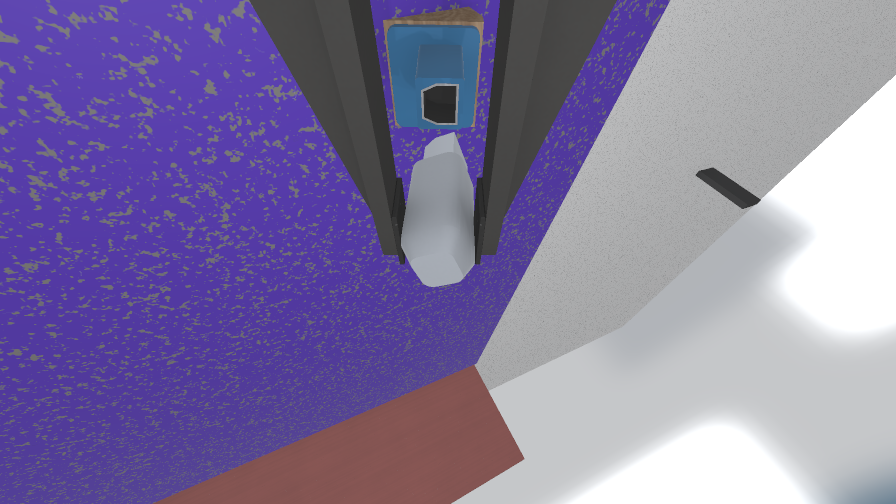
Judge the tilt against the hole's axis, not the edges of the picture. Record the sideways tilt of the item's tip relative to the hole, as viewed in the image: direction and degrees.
Right, 2°

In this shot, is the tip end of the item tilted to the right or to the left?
It's tilted to the right.

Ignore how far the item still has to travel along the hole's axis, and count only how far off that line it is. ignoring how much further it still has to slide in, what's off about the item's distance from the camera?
it's too far

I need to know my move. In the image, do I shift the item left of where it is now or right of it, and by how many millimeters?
Left of it, 2 mm

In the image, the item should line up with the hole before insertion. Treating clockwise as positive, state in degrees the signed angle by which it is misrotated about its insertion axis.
-21°

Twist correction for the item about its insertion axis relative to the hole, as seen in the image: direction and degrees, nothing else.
clockwise 21°

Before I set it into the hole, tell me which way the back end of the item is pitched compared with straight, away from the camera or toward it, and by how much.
Toward the camera by 4°

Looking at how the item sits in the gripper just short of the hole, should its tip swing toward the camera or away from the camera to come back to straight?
Its tip should swing 4° toward the camera.
